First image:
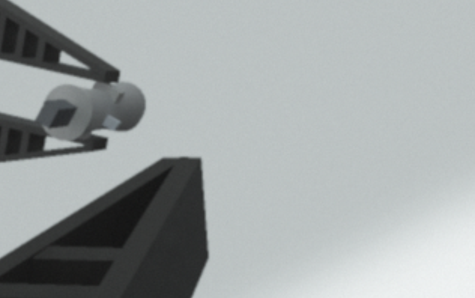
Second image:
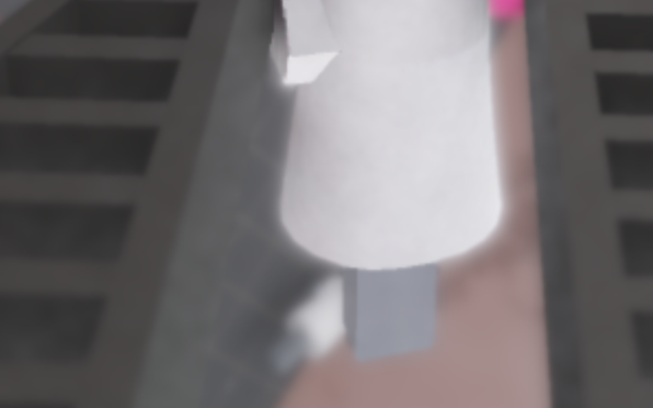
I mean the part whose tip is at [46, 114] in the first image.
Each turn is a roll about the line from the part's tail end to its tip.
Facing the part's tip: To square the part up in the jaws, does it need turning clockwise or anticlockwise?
anticlockwise
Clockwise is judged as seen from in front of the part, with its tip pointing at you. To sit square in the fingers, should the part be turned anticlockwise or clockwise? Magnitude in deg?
19° anticlockwise
